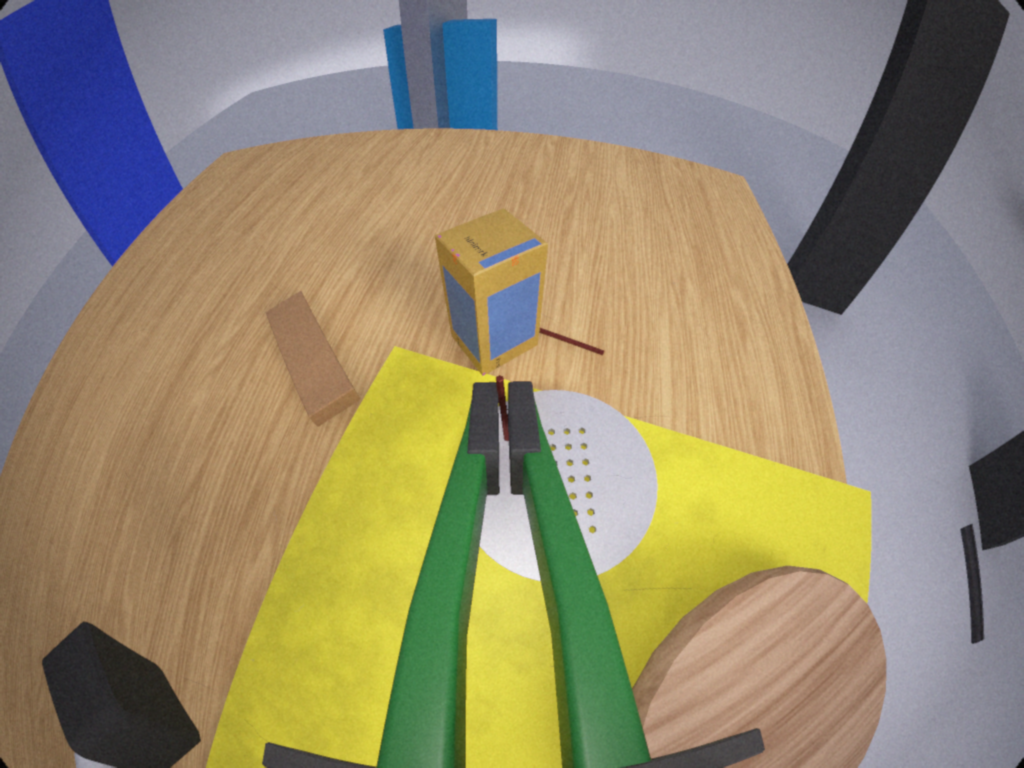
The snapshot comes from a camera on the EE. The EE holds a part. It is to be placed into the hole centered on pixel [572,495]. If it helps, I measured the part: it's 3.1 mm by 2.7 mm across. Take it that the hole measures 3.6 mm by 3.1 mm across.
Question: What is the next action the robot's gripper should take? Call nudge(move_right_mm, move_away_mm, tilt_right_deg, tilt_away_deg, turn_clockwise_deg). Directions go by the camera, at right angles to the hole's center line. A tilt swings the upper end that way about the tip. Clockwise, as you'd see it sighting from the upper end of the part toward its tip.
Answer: nudge(31.3, -15.6, 6, -8, 0)
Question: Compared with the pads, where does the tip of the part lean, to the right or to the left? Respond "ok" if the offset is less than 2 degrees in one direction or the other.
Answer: Right
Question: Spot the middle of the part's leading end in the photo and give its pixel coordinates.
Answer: (507, 438)
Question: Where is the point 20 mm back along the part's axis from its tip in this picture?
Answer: (503, 408)
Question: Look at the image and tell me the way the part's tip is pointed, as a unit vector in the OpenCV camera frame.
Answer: [0.06, 0.66, 0.75]
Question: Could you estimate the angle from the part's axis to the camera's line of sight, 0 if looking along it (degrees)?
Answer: 33
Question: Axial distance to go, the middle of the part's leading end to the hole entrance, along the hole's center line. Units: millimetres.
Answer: 6.4 mm
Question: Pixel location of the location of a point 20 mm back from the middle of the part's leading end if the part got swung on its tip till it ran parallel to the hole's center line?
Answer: (507, 416)
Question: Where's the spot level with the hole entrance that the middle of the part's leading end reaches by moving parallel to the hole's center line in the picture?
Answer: (507, 444)
